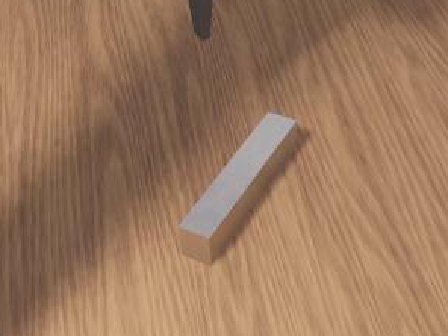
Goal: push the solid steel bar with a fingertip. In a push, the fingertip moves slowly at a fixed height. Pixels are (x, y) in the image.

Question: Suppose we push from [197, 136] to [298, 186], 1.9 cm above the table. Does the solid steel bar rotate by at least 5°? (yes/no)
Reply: yes
